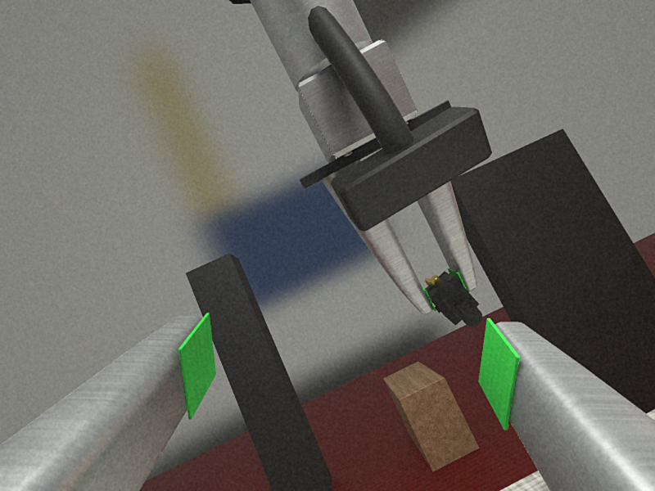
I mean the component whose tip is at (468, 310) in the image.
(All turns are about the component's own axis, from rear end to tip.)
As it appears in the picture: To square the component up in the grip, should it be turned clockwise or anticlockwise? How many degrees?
Clockwise, 15 degrees
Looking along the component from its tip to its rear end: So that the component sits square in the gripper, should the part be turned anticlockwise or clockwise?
Clockwise
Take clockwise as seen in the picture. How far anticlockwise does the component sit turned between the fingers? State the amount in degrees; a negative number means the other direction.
15
